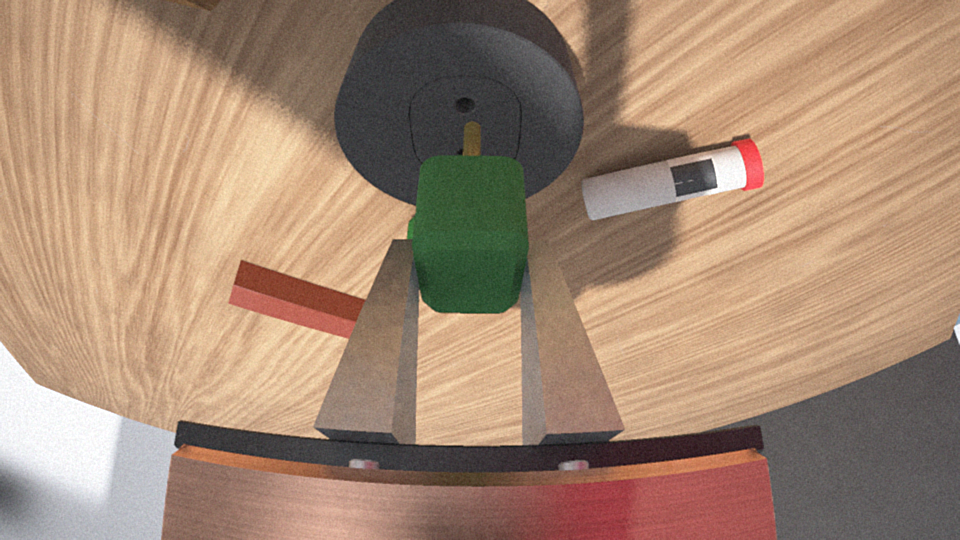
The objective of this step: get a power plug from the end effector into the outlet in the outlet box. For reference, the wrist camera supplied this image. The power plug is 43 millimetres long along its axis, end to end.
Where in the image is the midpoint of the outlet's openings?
[465, 131]
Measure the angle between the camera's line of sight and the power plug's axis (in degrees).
44°
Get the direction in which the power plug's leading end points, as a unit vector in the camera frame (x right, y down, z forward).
[-0.01, -0.85, 0.53]
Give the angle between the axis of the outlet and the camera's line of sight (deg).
41°
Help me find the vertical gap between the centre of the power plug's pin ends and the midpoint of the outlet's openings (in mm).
7.1 mm
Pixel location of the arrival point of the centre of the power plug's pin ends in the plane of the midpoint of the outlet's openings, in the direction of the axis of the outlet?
[472, 135]
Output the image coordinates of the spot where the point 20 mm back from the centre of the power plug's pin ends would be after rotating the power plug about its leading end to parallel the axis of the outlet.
[471, 206]
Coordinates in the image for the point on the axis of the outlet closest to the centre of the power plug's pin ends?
[465, 148]
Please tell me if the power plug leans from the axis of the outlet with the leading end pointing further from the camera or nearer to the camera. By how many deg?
0°
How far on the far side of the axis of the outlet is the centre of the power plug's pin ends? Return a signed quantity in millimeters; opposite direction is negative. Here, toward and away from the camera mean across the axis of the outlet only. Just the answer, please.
+1.4
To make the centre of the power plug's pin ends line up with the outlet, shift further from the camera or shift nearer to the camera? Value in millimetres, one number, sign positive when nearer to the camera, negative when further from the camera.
+1.4
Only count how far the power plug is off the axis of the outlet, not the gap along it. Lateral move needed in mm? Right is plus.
-2.0 mm
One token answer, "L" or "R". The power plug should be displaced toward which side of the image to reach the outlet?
L
